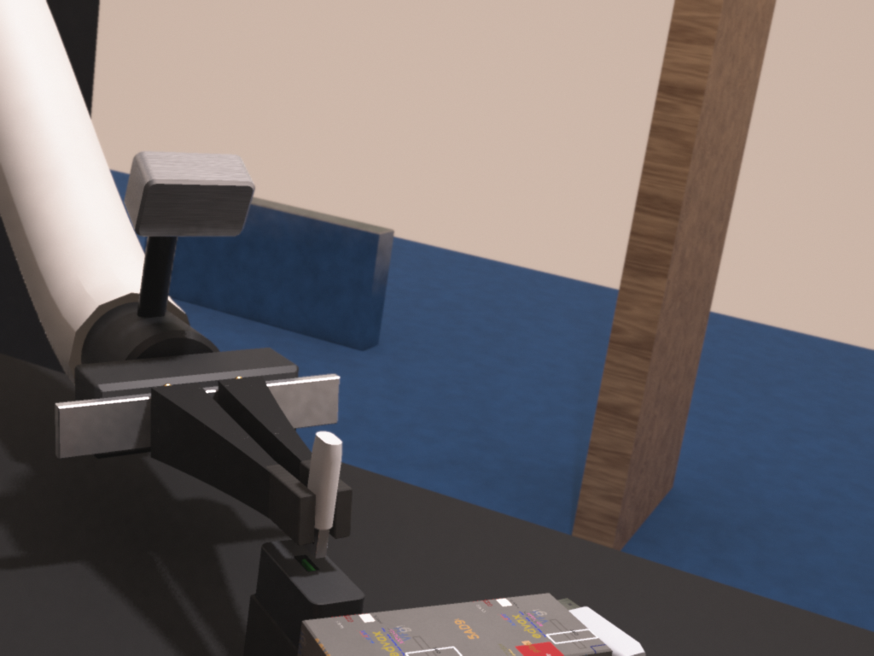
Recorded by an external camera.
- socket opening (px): [307, 563]
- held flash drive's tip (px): [313, 551]
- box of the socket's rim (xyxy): [294, 555, 319, 571]
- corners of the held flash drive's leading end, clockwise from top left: [301, 545], [312, 543], [326, 557], [315, 559]
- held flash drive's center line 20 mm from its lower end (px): [320, 502]
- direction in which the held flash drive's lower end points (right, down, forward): [-0.15, 0.96, 0.25]
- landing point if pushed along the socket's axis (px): [311, 568]
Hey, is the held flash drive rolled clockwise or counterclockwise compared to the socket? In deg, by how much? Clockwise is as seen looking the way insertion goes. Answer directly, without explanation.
0 degrees
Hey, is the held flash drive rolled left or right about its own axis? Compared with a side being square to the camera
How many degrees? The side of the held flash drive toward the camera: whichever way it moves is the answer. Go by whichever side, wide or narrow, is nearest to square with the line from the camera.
right, 29 degrees
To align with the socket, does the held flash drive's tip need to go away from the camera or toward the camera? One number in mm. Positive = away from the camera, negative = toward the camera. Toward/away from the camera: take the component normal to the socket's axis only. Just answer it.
+3
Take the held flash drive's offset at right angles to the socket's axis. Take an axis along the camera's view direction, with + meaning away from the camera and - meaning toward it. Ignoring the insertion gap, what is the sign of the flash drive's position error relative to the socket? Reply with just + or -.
-
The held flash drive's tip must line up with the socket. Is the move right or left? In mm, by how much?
left, 2 mm
